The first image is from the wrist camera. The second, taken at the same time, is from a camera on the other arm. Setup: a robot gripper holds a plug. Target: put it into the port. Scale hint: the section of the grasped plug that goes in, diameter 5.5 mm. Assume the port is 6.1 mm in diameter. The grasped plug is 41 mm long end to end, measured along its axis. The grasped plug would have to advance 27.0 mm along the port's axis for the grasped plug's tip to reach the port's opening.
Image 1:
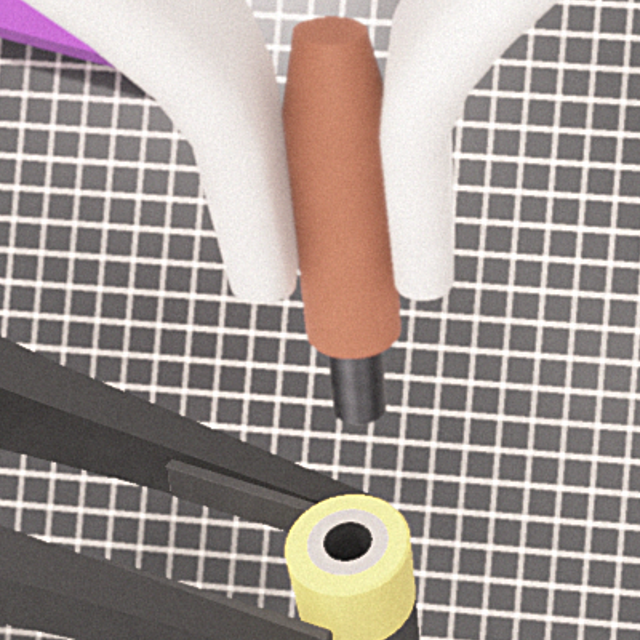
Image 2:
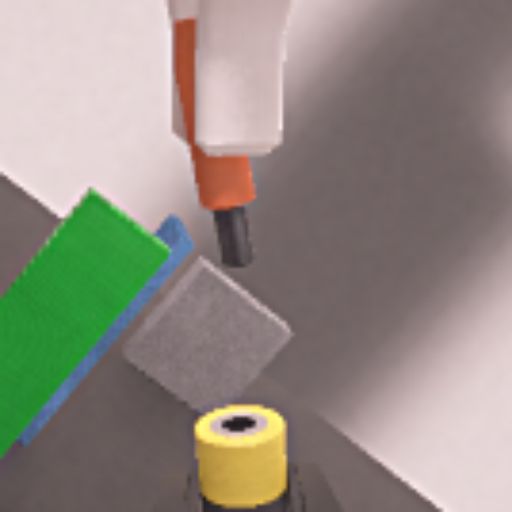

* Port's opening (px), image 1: (347, 541)
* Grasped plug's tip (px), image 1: (360, 413)
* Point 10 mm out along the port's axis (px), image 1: (339, 490)
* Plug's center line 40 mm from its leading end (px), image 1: (331, 47)
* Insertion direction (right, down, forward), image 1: [-0.03, 0.72, 0.69]
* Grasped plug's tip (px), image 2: (239, 264)
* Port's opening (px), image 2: (239, 424)
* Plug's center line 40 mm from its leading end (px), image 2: (195, 26)
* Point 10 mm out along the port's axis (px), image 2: (235, 370)
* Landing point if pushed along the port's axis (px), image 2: (249, 411)
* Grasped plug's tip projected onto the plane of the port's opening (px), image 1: (380, 563)

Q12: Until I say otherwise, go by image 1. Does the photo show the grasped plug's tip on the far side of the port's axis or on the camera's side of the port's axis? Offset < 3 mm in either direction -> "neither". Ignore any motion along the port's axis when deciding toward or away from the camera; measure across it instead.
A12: Camera's side

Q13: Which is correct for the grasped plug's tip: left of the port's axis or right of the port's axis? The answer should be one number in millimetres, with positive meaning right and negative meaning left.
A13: 3.5

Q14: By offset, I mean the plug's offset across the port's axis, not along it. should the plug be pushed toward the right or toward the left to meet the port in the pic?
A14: toward the left

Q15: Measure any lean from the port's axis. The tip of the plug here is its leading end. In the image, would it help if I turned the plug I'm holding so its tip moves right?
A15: Yes

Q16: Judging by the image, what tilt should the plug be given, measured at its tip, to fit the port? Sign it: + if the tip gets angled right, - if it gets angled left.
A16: 2°

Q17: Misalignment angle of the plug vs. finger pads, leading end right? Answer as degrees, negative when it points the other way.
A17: -1

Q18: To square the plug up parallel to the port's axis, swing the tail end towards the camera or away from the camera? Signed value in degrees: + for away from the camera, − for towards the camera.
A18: -5

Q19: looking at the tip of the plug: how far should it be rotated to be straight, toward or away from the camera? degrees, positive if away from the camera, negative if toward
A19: +5°

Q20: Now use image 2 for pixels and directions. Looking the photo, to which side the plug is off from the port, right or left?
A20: Right

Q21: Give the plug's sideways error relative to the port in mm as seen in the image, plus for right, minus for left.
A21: +2.0 mm

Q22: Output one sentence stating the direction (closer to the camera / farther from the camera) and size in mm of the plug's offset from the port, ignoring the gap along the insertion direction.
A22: The plug is 5.0 mm farther from the camera.
